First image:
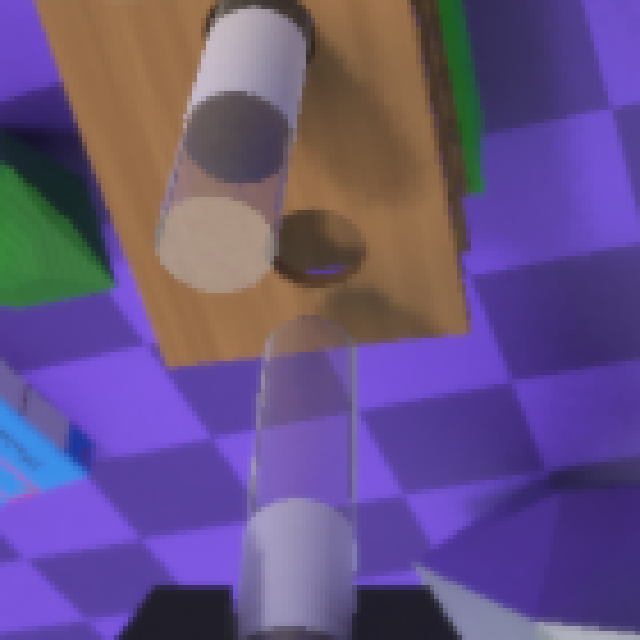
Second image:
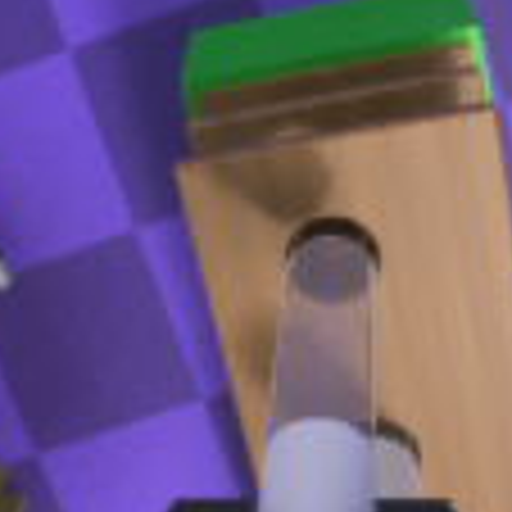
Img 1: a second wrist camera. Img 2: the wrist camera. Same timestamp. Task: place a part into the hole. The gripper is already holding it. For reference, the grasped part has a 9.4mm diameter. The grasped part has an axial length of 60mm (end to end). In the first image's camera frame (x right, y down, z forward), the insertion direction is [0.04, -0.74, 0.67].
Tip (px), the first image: x=310, y=350
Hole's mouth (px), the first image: x=315, y=250
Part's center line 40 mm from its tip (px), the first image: x=294, y=624
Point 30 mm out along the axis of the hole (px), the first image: x=292, y=454
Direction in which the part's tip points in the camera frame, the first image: [0.00, -0.62, 0.78]
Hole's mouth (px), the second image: x=332, y=261
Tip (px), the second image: x=330, y=270
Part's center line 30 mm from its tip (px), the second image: x=319, y=460
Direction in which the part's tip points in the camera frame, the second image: [0.00, -0.62, 0.78]
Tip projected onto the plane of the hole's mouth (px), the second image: x=329, y=229
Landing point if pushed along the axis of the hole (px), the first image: x=318, y=279

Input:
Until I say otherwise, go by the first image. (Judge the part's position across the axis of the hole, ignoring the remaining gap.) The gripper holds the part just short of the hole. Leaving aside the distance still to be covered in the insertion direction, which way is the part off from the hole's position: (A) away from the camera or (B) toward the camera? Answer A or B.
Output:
A

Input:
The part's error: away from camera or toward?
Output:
Away from the camera.

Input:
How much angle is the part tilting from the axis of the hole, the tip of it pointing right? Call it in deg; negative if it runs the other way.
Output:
-1

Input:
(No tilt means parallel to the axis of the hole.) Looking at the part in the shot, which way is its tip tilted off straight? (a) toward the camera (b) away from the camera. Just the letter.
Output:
b

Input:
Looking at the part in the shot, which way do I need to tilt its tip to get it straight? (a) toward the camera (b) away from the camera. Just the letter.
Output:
a

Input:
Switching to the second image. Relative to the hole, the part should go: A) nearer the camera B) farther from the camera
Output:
B
